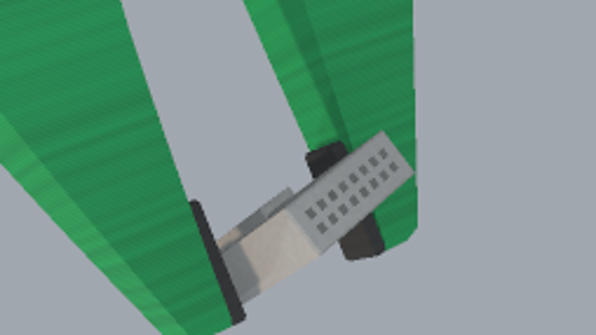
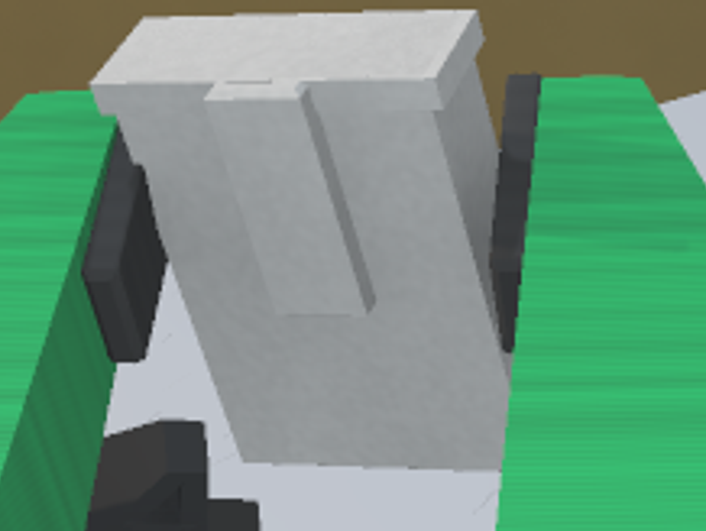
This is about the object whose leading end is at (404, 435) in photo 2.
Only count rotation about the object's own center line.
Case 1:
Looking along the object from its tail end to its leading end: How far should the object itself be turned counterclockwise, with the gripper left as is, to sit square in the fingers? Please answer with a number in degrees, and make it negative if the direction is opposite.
13

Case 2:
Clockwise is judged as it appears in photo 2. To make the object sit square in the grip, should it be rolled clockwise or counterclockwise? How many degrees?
counterclockwise, 13 degrees

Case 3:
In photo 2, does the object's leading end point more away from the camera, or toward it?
away
